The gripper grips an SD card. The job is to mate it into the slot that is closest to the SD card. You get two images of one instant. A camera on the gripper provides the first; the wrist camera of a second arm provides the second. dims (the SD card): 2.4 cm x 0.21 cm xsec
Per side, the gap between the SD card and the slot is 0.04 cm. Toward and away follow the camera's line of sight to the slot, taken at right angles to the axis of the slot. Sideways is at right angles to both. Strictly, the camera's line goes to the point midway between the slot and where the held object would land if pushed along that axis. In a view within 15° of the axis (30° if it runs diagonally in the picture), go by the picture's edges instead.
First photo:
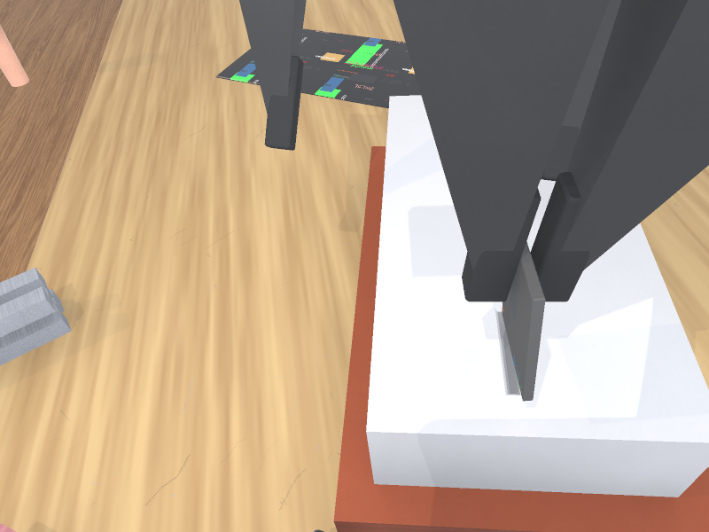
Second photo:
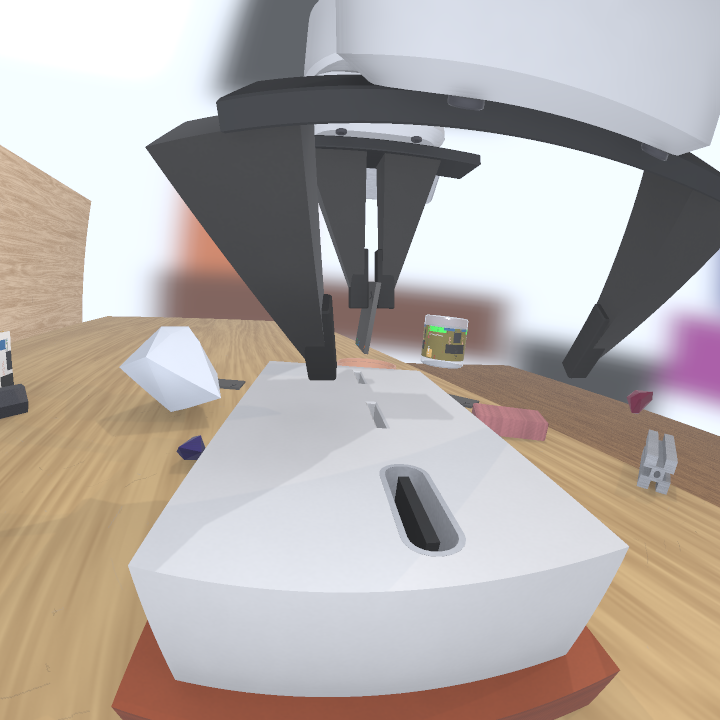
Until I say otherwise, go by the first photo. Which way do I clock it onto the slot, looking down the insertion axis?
Clockwise

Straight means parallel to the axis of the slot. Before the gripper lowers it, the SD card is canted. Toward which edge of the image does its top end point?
Left

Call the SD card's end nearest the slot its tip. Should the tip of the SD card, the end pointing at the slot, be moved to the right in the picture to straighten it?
No

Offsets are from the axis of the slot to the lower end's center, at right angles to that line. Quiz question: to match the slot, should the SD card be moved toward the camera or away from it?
Away from it

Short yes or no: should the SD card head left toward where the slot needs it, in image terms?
Yes

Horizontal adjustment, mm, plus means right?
-2.0 mm

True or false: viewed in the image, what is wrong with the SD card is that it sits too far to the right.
True
